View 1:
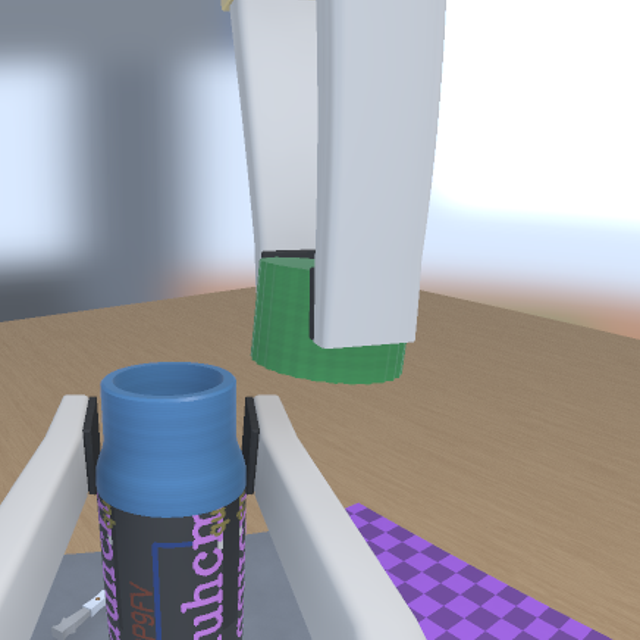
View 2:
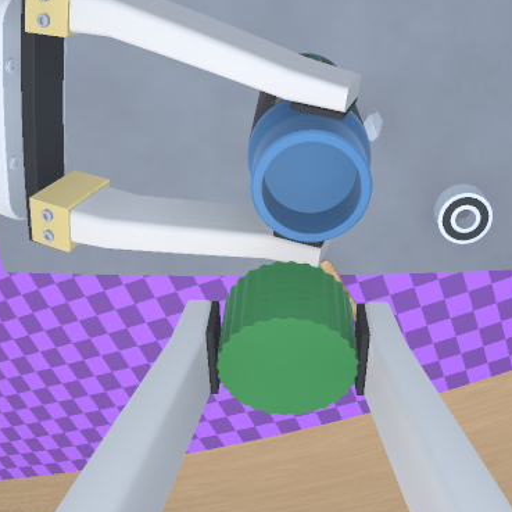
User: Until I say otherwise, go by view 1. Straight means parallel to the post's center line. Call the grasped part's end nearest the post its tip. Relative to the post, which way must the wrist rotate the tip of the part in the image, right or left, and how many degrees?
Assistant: Right, 6 degrees
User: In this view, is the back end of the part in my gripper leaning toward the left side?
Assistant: No
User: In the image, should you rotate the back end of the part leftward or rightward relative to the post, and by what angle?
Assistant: Leftward, 6°
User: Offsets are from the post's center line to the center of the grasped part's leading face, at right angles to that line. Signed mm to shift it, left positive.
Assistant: 37.8 mm
